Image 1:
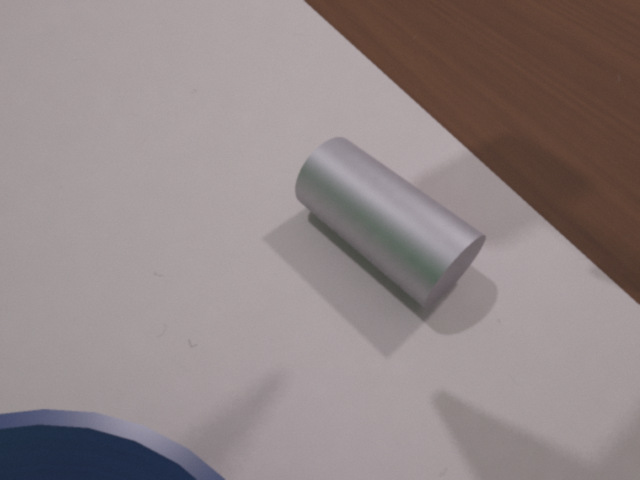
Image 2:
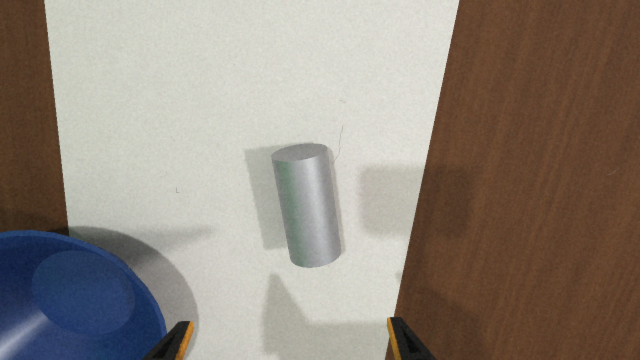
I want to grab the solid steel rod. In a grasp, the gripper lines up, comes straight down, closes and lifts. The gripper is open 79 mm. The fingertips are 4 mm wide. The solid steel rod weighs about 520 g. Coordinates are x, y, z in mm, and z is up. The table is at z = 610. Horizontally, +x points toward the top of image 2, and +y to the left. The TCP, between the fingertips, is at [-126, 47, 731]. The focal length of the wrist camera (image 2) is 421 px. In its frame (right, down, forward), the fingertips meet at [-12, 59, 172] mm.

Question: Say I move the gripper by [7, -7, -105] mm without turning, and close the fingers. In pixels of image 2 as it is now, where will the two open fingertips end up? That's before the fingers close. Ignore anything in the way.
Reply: [246, 204] and [370, 202]

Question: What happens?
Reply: It's held firmly, and lifts cleanly.

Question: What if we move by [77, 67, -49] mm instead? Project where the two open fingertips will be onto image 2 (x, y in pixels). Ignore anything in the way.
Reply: [53, 114] and [229, 112]

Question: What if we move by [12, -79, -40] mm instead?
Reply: [374, 249] and [533, 246]

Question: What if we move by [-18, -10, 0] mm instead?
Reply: [222, 358] and [408, 354]

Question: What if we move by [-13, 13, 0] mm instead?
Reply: [164, 351] and [353, 347]
